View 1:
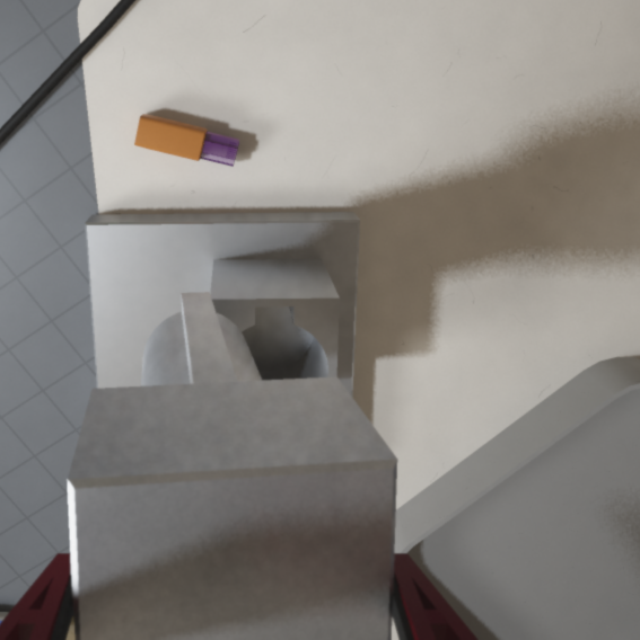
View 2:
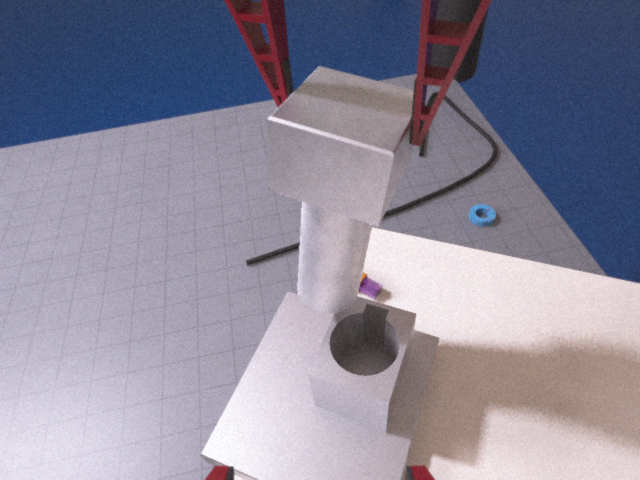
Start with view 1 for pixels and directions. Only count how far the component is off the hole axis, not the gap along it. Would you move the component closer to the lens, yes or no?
No
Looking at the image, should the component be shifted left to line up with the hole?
No
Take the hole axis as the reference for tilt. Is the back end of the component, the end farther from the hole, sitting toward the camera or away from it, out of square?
Toward the camera
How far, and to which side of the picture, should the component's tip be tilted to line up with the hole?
6.4° to the right
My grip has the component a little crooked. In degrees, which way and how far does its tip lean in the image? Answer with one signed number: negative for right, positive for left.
6.4°
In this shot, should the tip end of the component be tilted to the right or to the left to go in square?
It should be tilted to the right.
